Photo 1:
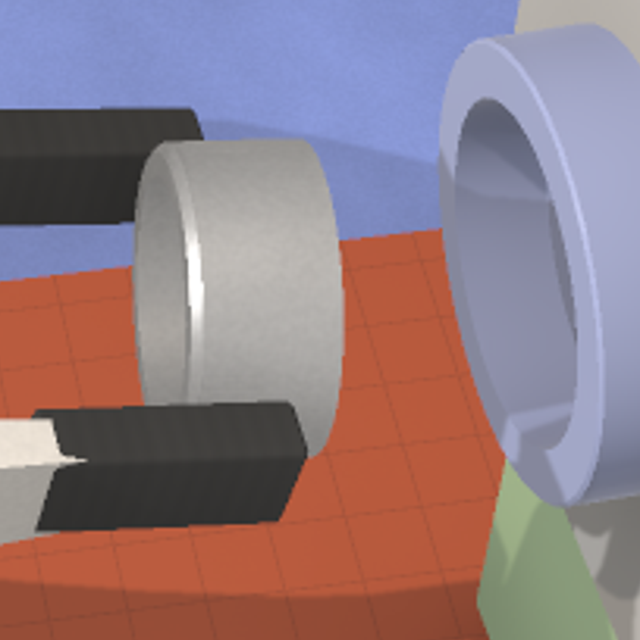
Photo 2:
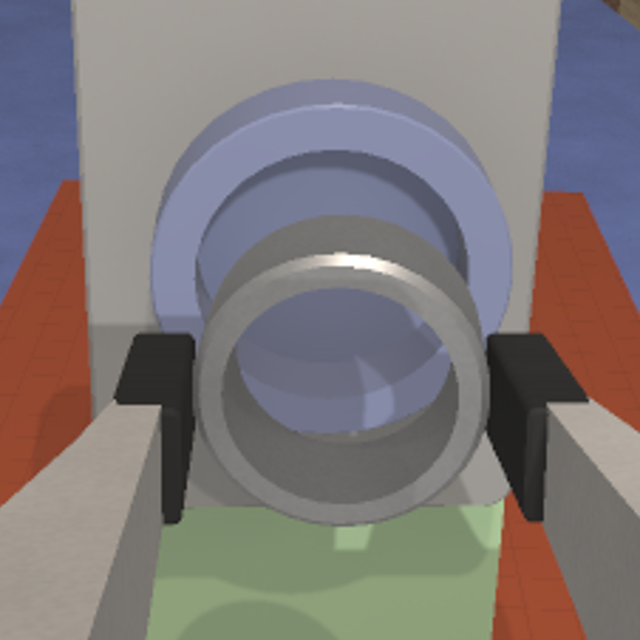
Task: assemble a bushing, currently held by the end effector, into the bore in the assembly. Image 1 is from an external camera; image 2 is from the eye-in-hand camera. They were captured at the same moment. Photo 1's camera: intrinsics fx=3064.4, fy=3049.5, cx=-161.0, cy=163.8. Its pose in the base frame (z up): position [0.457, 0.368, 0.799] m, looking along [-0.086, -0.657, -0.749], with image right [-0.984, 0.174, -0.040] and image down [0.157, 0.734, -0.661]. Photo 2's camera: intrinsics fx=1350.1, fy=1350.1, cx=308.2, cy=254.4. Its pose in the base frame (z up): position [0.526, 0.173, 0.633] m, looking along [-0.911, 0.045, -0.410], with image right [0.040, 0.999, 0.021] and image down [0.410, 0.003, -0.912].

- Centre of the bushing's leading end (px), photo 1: [303, 297]
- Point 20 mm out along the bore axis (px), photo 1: [321, 305]
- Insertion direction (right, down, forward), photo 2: [-0.04, -0.41, 0.91]
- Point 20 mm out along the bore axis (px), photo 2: [341, 351]
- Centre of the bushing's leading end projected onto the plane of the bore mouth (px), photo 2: [333, 266]
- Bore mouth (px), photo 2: [332, 279]
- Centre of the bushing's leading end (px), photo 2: [343, 345]
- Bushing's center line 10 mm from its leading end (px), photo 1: [204, 300]
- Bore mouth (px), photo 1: [513, 273]

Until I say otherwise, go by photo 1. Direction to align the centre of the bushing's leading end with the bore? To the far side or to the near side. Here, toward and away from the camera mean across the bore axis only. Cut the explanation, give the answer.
Far side

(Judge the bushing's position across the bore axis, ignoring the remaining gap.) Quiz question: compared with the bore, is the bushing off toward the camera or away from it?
Toward it
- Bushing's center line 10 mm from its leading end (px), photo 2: [341, 381]
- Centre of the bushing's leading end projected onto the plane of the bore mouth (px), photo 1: [515, 262]

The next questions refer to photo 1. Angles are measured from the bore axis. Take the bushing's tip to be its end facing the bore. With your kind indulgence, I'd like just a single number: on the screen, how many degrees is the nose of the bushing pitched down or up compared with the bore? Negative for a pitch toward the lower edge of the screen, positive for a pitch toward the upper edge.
-7.4°

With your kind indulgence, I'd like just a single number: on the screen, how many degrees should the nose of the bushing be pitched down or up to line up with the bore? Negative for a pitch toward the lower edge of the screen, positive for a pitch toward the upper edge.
+7.4°
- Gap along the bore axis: 22.0 mm
